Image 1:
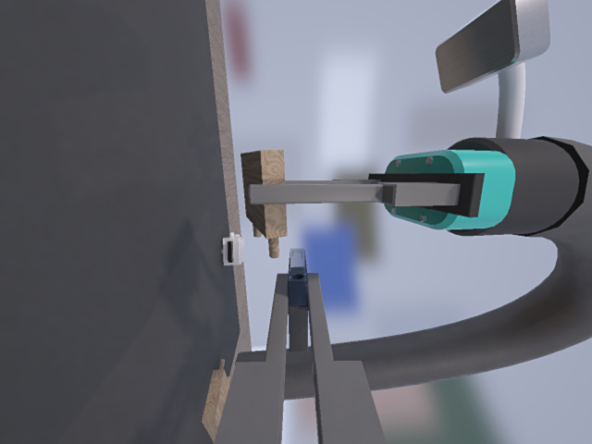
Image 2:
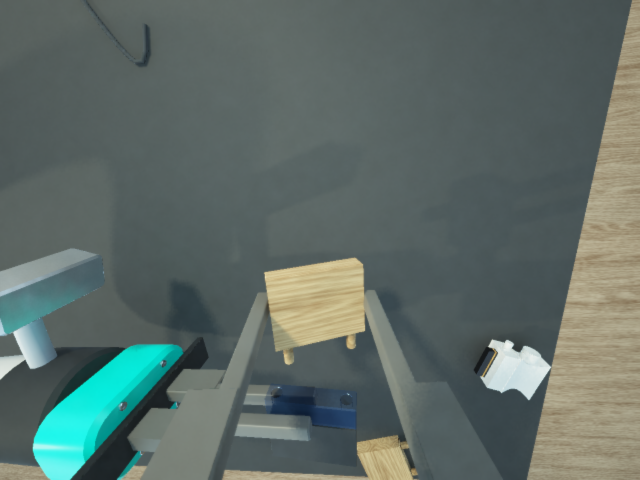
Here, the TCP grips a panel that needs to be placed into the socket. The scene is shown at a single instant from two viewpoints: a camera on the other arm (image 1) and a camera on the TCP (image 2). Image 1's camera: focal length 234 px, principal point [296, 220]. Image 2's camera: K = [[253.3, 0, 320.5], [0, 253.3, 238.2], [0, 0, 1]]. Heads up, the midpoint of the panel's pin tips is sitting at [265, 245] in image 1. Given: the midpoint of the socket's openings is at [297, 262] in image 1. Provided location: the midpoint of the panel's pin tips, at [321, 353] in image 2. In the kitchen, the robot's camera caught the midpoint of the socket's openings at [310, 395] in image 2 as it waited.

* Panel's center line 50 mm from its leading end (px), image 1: [259, 171]
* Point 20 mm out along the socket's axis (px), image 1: [297, 234]
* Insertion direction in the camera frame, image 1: [0.01, 0.97, 0.23]
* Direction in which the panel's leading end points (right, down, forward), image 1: [0.03, 0.96, 0.26]
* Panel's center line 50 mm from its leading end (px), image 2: [315, 286]
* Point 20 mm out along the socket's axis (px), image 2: [309, 369]
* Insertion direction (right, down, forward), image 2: [0.04, 0.95, 0.30]
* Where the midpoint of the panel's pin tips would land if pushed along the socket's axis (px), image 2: [322, 367]
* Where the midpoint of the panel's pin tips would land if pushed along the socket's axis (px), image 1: [265, 260]

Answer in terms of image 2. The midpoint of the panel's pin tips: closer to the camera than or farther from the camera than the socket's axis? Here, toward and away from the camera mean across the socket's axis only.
Farther

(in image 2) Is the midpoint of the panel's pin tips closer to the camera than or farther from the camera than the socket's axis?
Farther

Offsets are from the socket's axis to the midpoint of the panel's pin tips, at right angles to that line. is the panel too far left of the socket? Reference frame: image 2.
no

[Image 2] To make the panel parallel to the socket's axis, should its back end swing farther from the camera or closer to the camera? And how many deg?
Closer, 1 degree

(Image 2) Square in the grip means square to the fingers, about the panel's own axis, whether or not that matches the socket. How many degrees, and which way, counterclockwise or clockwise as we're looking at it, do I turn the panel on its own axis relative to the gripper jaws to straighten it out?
13 degrees clockwise

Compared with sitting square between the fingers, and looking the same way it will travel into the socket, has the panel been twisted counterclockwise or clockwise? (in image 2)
counterclockwise

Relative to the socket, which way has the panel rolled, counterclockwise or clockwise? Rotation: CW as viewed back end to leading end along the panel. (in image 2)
Counterclockwise

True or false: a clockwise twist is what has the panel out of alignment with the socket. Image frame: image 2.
False

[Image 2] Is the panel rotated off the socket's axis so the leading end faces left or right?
Right

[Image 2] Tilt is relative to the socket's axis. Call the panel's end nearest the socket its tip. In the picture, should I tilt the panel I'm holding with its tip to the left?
Yes
